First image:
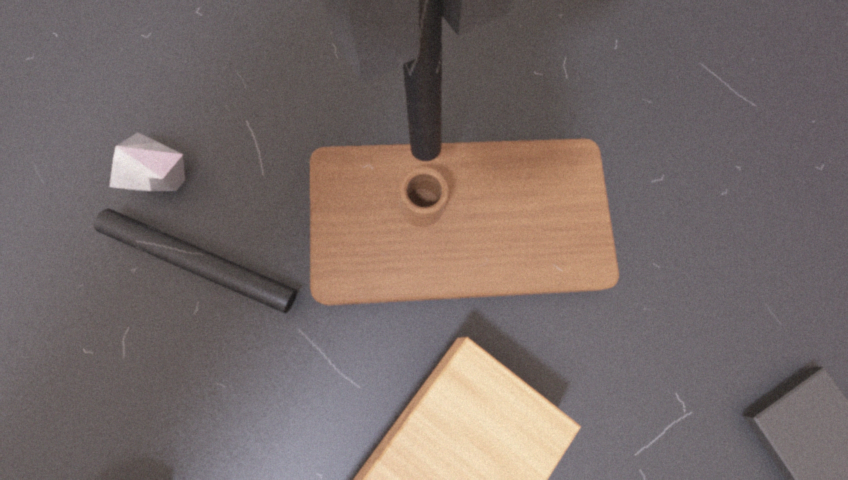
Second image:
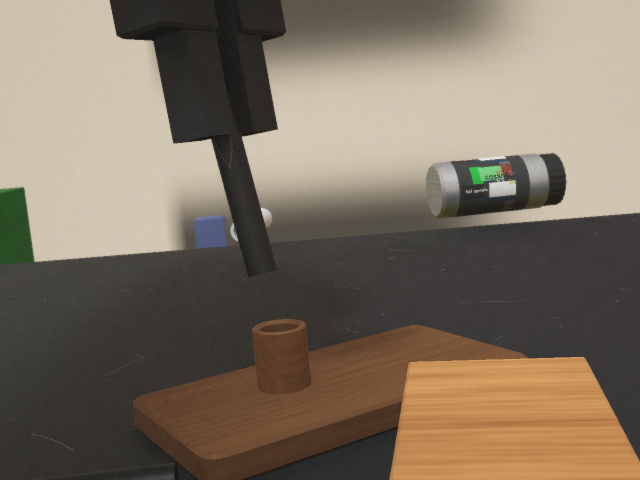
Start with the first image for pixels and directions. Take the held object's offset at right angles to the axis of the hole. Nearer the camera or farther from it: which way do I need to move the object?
Nearer the camera.
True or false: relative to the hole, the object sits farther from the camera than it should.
True
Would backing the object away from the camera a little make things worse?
Yes
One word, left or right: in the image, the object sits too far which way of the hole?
left
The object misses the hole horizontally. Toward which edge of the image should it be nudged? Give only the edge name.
right
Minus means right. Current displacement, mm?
1.4 mm
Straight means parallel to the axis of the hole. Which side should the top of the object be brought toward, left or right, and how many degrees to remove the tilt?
Right, 7°
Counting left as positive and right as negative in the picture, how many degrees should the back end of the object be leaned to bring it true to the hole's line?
-7°
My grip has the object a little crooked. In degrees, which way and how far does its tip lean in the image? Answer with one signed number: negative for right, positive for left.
-7°
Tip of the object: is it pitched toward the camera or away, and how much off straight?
Toward, 12°
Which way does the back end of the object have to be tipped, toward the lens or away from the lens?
Toward the lens
